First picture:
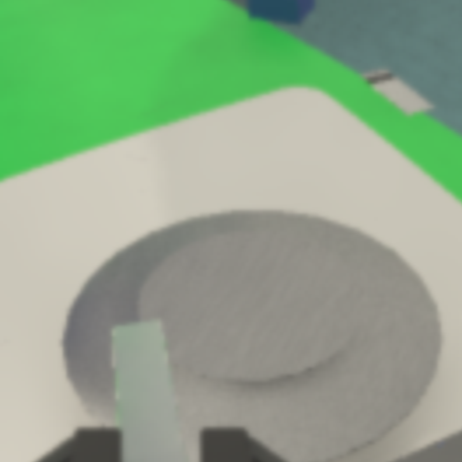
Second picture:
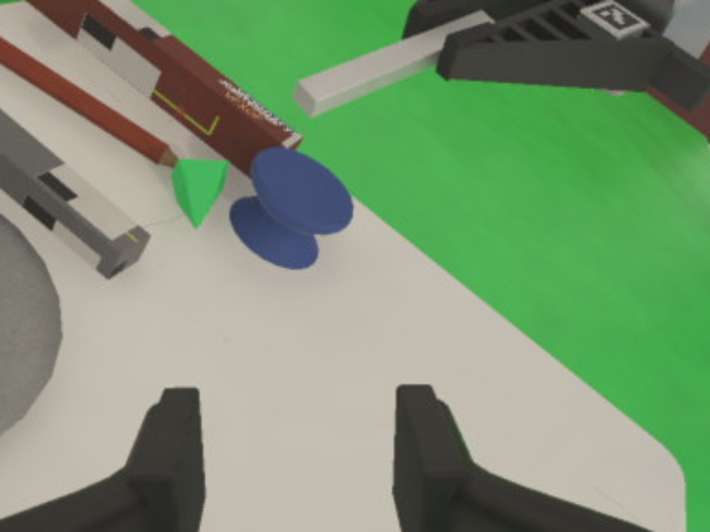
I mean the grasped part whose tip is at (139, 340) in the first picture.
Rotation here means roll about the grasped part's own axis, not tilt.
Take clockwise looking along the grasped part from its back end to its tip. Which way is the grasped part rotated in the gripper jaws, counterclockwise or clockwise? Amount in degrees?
counterclockwise, 8°
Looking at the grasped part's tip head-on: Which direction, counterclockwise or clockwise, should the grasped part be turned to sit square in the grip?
counterclockwise
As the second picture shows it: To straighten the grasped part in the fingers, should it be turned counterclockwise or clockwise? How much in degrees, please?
counterclockwise, 8°
